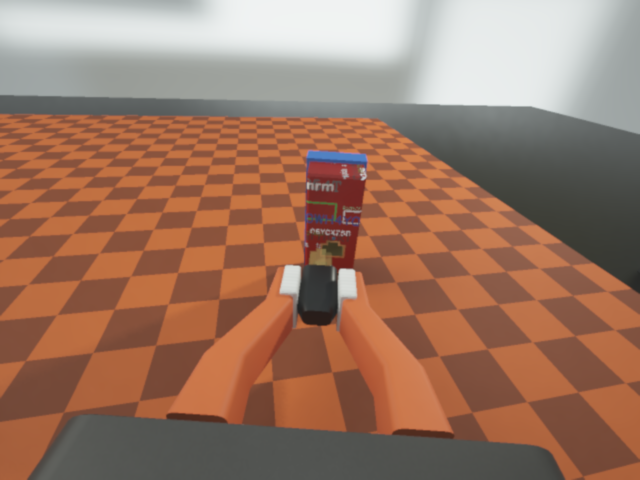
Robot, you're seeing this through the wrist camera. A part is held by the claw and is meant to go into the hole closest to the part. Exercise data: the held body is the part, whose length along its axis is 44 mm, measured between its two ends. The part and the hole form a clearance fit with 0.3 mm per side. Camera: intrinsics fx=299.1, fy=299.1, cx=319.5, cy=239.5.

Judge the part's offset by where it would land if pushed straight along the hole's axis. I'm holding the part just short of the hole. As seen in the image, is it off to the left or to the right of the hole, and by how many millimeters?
To the left, 6.5 mm

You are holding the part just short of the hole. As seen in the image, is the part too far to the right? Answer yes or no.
No

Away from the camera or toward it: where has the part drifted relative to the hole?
Toward it

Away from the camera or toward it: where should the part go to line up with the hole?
Away from it
